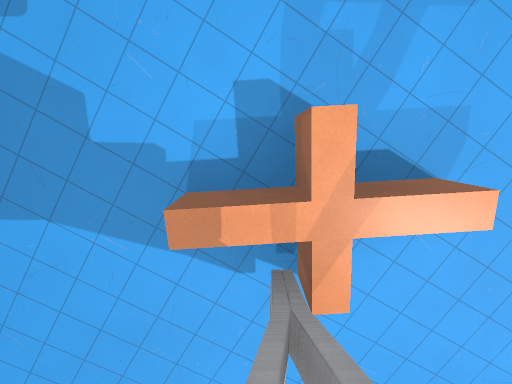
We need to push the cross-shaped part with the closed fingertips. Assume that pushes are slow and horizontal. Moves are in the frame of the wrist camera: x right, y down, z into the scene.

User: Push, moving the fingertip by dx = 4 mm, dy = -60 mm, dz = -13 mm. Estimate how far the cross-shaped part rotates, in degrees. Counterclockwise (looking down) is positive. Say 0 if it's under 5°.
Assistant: -30

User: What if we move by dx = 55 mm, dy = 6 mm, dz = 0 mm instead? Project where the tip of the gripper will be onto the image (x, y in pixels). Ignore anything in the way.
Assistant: [397, 301]
